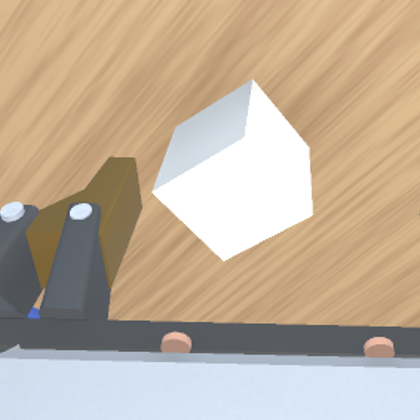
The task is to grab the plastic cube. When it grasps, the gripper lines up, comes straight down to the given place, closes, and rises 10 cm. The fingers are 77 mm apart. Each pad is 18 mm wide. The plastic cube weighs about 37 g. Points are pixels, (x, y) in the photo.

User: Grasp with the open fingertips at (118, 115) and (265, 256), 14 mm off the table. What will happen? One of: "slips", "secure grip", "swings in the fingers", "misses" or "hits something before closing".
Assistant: secure grip
